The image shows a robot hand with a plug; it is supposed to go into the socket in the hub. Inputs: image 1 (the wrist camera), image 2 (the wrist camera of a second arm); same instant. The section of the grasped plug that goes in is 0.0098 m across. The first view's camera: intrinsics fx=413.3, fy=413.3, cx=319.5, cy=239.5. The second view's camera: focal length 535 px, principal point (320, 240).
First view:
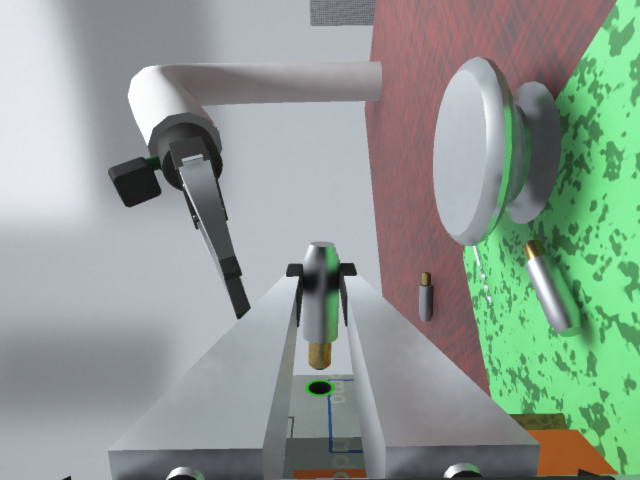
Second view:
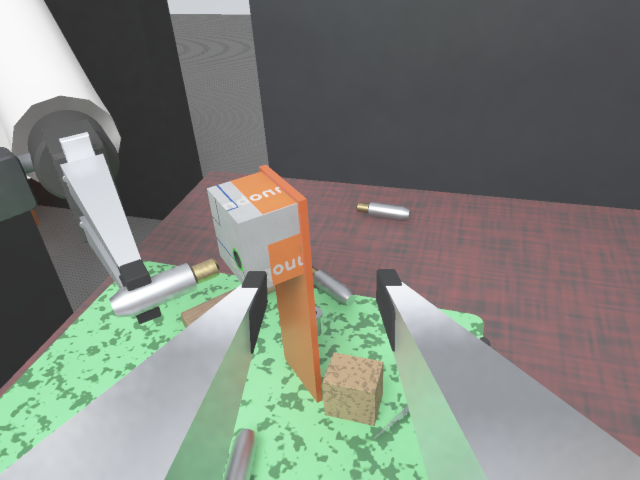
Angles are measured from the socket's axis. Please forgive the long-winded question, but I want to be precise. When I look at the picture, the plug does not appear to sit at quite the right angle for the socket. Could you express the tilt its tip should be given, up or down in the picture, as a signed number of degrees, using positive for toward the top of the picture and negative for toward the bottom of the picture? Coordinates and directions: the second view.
-2°
